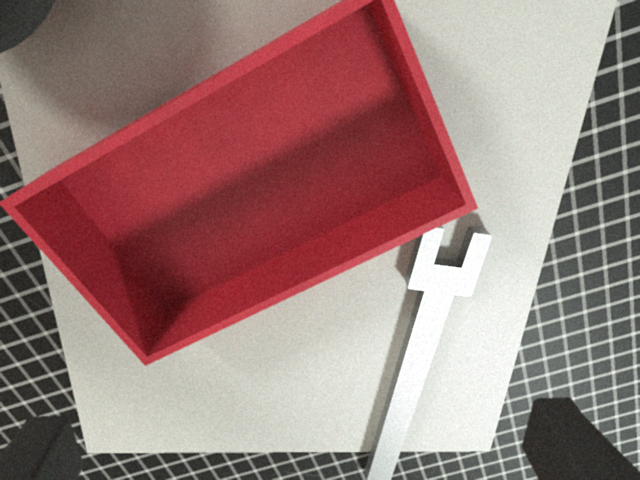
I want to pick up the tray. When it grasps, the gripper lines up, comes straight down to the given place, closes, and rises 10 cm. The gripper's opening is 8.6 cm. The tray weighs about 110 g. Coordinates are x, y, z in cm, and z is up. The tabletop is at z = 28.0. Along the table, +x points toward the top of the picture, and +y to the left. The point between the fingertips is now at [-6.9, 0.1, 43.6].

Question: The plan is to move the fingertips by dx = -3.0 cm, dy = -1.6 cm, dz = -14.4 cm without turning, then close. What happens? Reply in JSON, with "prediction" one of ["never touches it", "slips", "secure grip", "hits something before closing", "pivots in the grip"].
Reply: {"prediction": "secure grip"}

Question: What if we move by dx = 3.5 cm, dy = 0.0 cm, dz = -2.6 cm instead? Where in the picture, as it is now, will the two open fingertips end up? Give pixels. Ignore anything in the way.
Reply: [91, 213] and [504, 205]

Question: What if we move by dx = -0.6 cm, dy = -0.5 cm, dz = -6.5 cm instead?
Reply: [183, 287] and [451, 280]

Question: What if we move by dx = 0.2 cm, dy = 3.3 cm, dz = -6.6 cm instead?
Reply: [56, 265] and [334, 259]
